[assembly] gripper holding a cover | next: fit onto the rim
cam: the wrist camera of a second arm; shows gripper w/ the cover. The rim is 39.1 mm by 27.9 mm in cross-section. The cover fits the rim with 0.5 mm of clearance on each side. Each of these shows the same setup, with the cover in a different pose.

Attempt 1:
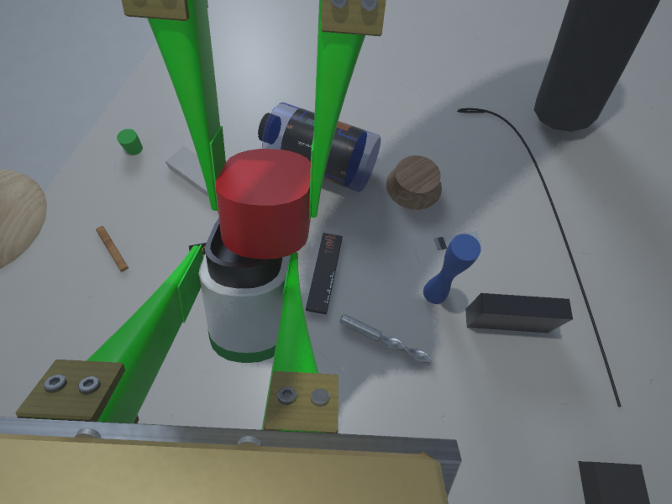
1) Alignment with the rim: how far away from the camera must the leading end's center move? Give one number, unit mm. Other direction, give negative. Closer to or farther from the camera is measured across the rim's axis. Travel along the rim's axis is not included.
-6.4
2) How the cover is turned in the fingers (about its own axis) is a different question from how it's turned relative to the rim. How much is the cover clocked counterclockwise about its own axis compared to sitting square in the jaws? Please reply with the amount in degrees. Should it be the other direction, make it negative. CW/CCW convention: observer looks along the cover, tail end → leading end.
-0.3
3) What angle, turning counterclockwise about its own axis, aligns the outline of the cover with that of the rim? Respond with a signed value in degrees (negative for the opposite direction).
0.6

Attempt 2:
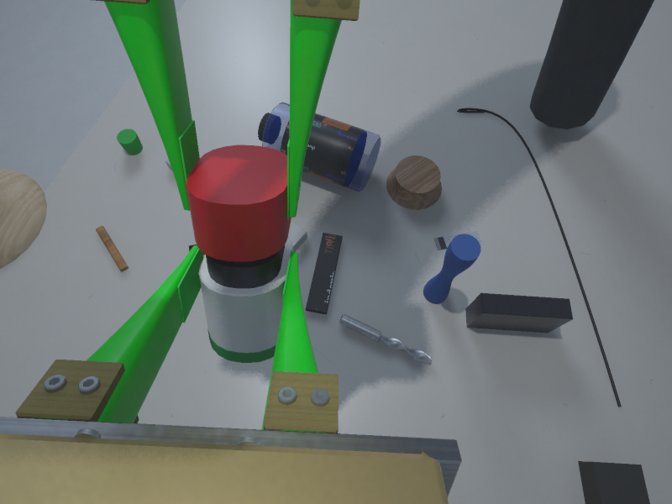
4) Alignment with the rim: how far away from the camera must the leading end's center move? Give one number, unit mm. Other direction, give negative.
0.0
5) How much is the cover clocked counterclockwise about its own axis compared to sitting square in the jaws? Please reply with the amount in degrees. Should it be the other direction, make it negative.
0.0
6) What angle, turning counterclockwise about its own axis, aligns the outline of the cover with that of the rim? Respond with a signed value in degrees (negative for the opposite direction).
0.0

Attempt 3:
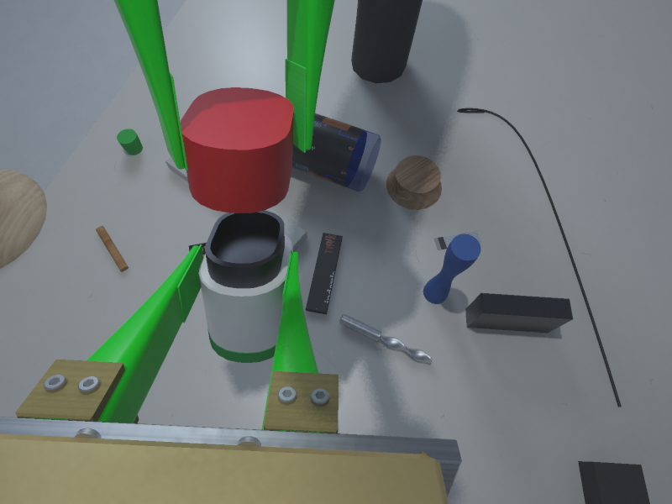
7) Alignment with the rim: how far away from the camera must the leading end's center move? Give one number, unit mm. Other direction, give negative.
-2.3
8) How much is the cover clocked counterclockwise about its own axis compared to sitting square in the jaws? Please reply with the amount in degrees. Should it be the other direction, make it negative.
-28.5
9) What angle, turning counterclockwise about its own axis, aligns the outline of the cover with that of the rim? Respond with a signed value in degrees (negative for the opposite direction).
-0.4

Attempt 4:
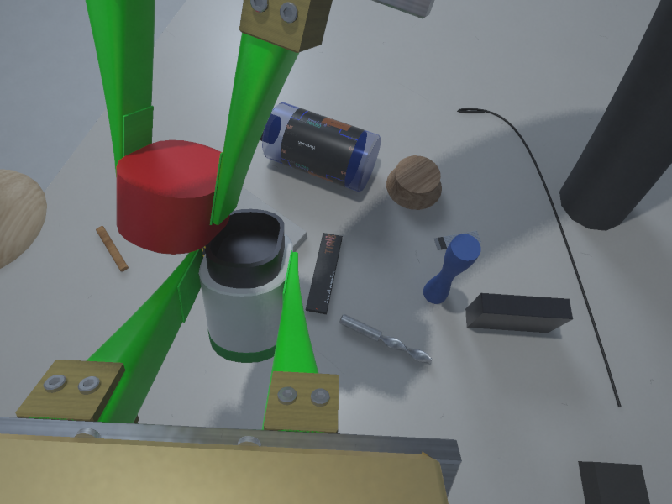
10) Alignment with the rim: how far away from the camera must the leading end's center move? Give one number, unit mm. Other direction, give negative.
-9.5
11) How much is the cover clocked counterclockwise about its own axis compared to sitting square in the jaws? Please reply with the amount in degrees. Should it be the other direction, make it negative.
0.0
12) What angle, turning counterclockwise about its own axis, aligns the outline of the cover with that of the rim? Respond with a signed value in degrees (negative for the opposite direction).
13.6

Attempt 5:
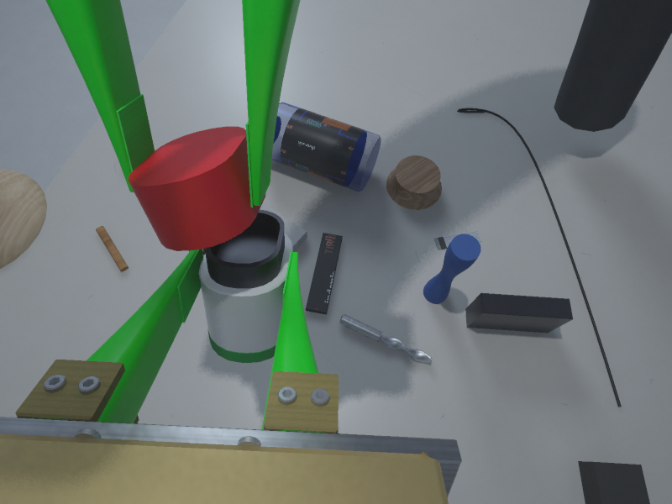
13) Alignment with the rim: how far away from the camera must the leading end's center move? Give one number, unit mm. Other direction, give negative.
6.4
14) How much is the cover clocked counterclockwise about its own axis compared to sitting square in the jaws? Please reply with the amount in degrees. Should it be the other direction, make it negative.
-0.1
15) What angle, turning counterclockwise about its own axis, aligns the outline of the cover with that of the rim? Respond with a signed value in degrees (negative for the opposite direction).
4.2
